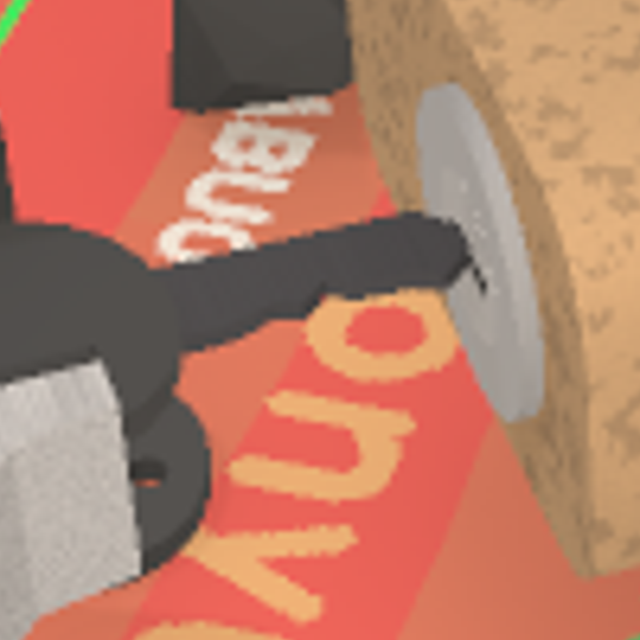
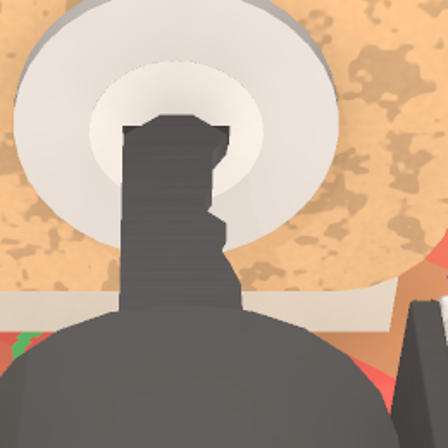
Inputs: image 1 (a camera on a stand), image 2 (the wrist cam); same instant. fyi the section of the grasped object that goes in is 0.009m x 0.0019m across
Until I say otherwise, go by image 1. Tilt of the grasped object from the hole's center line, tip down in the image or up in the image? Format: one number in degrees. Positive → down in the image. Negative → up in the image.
1
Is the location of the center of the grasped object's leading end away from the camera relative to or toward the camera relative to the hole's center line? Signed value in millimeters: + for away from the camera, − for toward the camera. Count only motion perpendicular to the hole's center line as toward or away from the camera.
-1
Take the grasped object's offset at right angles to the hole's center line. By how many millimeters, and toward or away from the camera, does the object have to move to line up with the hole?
1 mm away from the camera.
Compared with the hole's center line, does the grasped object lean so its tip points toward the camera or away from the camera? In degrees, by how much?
away, 2 deg
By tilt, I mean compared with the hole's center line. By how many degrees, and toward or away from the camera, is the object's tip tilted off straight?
2 degrees, away from the camera.
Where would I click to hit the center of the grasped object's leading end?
[465, 244]
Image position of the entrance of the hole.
[468, 256]
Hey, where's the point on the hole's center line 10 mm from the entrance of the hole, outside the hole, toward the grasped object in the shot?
[351, 285]
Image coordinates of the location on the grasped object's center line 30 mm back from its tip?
[107, 325]
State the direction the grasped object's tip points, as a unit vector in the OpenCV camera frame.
[0.93, -0.24, 0.27]
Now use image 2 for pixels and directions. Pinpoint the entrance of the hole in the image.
[176, 135]
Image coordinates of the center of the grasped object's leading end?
[176, 123]
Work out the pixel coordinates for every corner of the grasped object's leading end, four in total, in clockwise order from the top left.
[160, 114], [192, 114], [192, 133], [160, 133]
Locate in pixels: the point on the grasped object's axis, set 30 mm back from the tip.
[182, 371]
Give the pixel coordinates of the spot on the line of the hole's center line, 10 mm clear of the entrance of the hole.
[176, 210]
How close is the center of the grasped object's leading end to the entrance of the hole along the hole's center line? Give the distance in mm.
0 mm
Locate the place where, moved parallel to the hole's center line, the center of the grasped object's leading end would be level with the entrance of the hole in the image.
[176, 122]
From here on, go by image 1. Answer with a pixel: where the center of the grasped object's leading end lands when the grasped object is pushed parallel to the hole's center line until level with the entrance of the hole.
[467, 243]
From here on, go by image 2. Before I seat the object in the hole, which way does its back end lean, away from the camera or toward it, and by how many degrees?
Toward the camera, by 2 degrees.
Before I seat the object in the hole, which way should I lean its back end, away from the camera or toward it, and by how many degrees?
Away from the camera, by 2 degrees.
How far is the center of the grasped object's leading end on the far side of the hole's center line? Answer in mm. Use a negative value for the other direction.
-1
